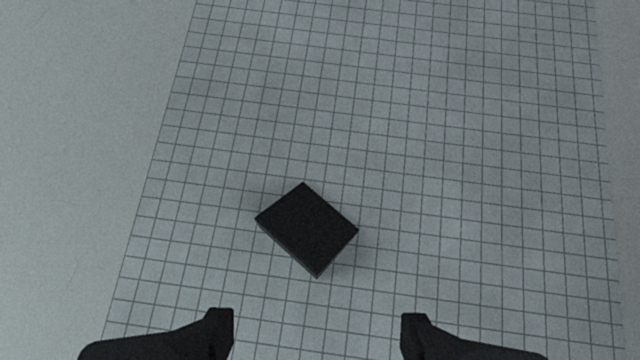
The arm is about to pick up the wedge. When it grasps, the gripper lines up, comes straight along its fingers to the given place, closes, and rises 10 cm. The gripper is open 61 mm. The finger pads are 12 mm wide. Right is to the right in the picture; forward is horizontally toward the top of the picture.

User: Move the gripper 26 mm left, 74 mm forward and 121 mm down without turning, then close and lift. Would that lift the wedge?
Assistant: No

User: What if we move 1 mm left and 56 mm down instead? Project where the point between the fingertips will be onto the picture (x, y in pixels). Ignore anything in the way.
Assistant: [315, 325]

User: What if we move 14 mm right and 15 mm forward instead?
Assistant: [354, 285]
